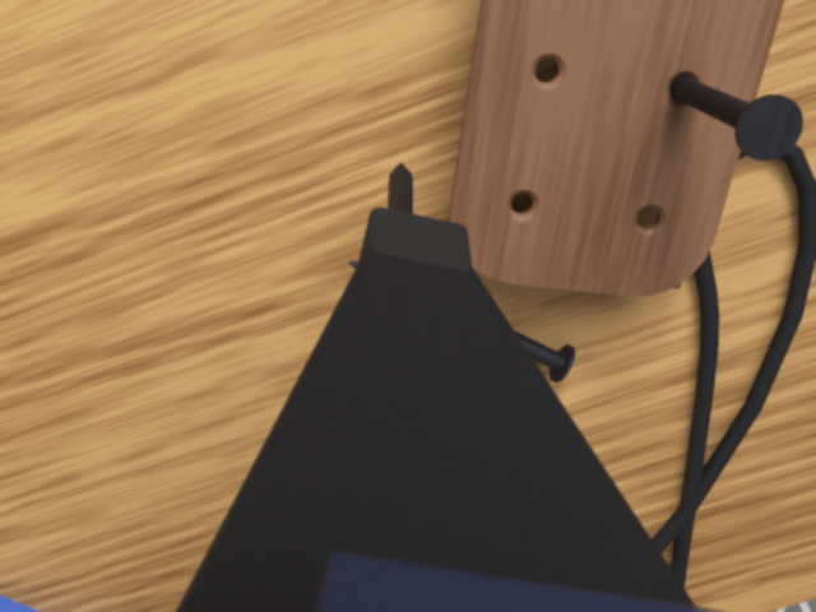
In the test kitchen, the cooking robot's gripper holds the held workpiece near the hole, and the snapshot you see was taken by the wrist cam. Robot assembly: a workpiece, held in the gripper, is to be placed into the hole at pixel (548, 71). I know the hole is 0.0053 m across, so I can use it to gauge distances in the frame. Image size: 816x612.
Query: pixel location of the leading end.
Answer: [401, 163]

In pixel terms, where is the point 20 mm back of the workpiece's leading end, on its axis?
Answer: [400, 206]

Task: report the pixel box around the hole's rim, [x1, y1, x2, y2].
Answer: [535, 58, 560, 84]

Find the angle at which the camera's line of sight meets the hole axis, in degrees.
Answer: 13 degrees

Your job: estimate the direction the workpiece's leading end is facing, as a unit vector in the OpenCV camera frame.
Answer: [0.00, -0.55, 0.83]

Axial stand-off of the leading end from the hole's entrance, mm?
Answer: Can't tell exactly from nearly end-on: probably 0 to 13 mm. A look from the side would settle it.

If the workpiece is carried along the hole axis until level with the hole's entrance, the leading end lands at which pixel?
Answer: [400, 157]

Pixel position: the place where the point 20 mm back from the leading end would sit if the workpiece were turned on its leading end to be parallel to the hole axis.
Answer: [403, 189]

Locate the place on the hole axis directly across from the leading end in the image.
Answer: [553, 75]

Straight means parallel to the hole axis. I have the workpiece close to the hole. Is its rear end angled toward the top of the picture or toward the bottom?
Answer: Bottom

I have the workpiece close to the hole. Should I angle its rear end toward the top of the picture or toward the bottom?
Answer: Top

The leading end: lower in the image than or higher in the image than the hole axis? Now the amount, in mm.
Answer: Lower, 17.9 mm

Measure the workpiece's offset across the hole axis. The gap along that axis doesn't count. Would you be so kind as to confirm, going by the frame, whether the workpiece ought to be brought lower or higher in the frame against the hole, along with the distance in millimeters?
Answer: Higher, 17.9 mm

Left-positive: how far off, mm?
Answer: 31.0 mm

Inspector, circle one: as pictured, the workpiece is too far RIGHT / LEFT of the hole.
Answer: Left

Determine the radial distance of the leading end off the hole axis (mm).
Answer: 35.8 mm
